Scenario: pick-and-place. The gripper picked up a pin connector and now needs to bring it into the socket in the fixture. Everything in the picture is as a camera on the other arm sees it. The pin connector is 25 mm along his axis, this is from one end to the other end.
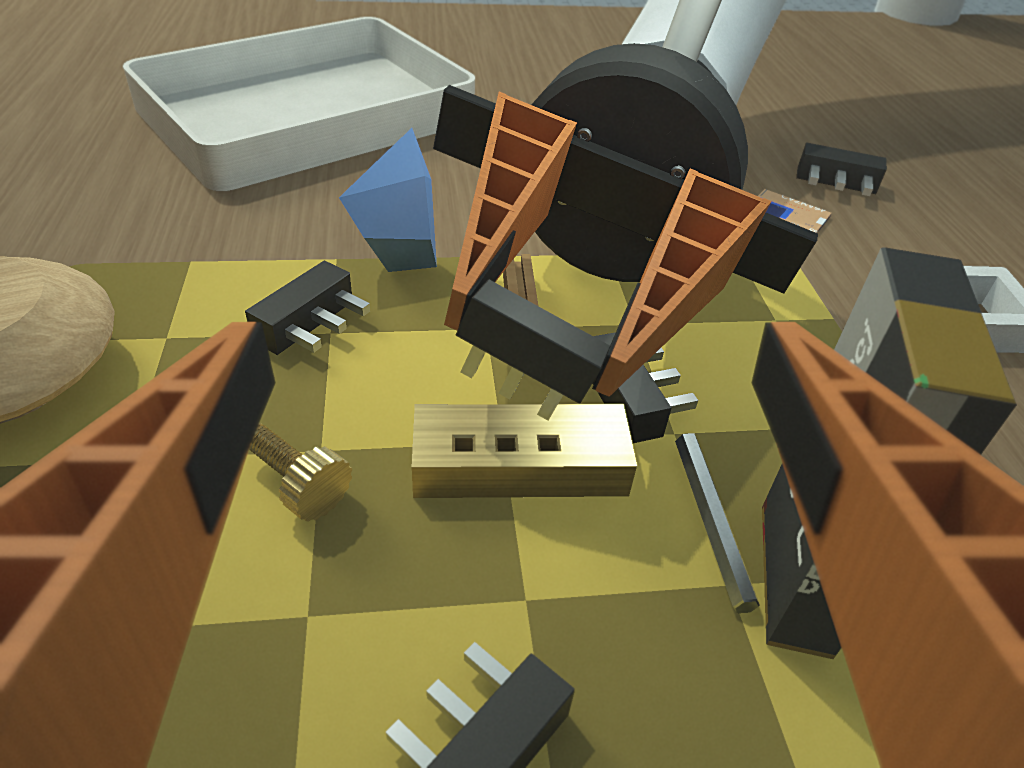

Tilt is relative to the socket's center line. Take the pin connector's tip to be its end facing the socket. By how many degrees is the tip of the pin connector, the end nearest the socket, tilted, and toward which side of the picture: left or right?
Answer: 19.0° to the left
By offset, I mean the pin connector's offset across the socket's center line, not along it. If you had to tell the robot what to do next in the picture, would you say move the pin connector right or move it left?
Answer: I'd say move it right.
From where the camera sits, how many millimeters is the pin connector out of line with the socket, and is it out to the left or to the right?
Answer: 1.2 mm, to the left
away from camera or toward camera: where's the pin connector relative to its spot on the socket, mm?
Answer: away from camera, 6.5 mm
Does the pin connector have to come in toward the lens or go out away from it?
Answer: in
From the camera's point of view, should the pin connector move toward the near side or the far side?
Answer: Toward the near side.
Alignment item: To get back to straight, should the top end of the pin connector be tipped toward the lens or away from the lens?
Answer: The top end should be tipped 7.3° toward the lens.
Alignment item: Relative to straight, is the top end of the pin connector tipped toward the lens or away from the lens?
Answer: The top end is tipped 7.3° away from the lens.
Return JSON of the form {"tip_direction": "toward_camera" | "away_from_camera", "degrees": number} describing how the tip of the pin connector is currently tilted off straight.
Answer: {"tip_direction": "toward_camera", "degrees": 7.3}
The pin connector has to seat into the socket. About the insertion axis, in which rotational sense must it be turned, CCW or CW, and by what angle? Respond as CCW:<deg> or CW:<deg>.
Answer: CCW:23.1
